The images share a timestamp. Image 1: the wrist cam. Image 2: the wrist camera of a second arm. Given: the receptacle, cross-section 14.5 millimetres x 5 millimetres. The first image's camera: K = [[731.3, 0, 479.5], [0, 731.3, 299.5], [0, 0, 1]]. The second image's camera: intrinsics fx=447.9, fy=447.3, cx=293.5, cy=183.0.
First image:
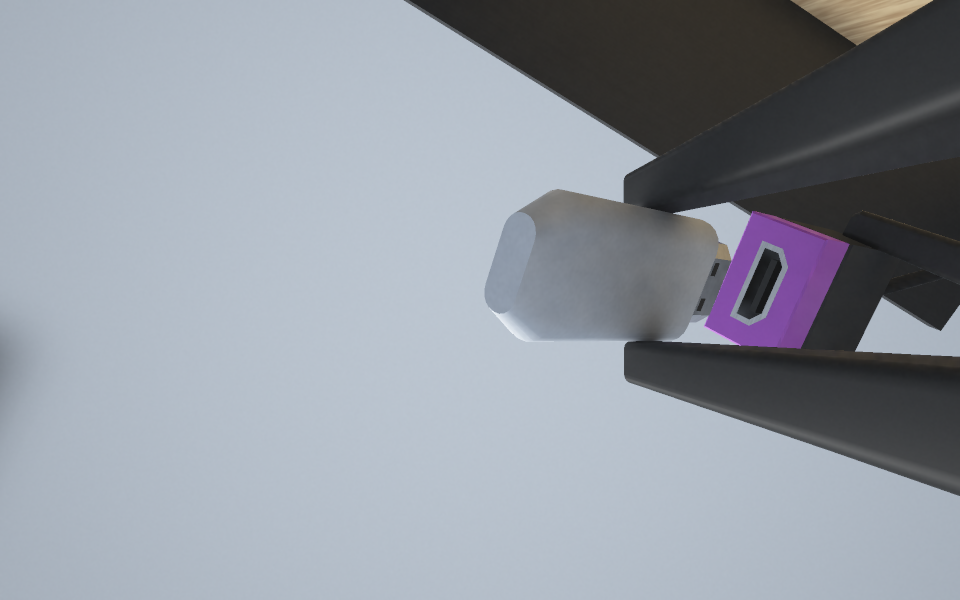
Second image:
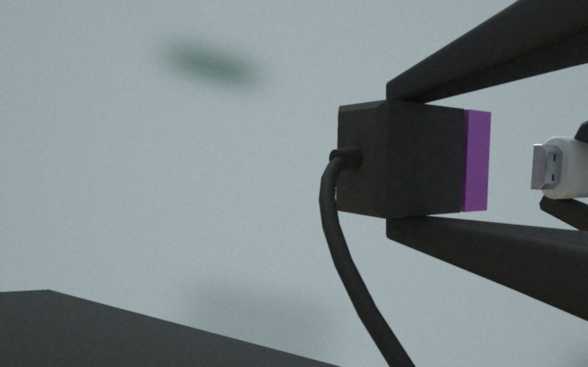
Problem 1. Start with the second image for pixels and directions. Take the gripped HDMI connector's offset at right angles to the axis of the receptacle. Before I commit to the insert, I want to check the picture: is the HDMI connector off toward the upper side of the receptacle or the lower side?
It's off toward the lower side in the picture.

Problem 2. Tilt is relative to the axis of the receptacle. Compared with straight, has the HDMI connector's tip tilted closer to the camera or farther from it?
Farther from the camera.

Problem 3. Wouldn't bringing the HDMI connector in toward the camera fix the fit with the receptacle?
No
